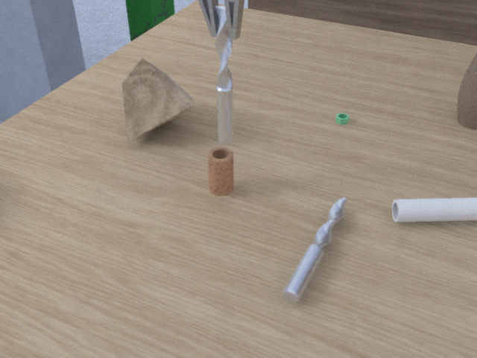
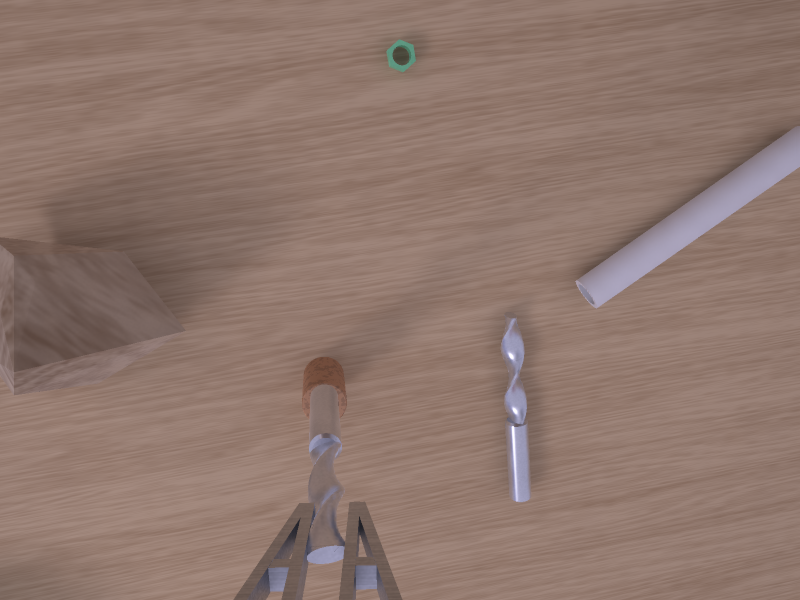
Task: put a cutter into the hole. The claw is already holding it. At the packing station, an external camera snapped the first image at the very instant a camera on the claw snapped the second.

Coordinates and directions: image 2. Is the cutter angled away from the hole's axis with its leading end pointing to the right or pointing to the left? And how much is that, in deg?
0°
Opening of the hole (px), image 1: x=220, y=154
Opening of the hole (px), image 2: x=324, y=404
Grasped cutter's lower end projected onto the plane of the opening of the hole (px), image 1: x=225, y=149
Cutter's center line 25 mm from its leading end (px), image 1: x=225, y=107
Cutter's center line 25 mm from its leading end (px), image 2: x=324, y=427
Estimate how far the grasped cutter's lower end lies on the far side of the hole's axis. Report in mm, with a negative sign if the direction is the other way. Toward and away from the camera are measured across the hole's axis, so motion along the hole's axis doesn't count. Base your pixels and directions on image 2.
-6
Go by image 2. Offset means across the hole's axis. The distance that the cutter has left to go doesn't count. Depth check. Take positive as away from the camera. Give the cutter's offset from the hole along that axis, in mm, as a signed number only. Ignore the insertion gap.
-6
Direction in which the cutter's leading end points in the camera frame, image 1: [0.00, 0.80, 0.60]
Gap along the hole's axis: 7 mm
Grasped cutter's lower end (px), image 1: x=225, y=140
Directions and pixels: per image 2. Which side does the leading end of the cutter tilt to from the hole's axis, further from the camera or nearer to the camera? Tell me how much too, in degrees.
0°
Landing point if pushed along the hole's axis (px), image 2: x=323, y=388
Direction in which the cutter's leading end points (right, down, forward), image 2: [-0.13, -0.26, 0.96]
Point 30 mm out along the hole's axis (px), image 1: x=219, y=114
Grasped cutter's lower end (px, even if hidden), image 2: x=324, y=396
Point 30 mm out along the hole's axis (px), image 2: x=325, y=442
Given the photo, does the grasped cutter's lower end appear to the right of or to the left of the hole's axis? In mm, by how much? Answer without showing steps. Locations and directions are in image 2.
0 mm
